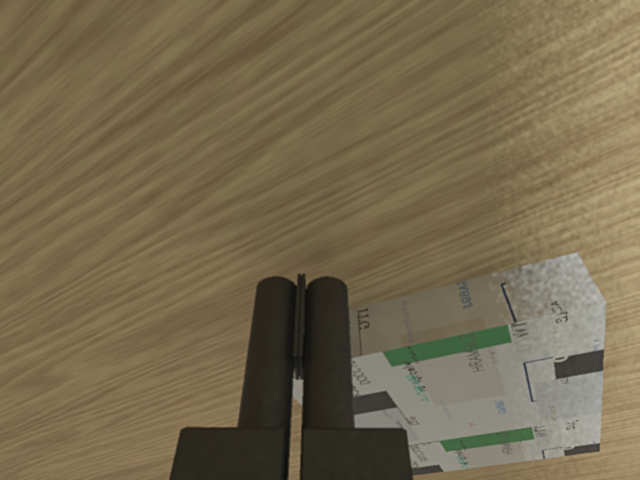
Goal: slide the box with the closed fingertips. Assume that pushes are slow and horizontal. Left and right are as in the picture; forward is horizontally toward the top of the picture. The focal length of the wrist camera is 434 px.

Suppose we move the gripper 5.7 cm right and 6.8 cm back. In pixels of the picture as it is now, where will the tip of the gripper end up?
(436, 385)

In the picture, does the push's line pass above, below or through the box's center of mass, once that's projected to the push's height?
Through it

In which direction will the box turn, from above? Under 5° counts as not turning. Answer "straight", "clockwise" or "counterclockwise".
straight
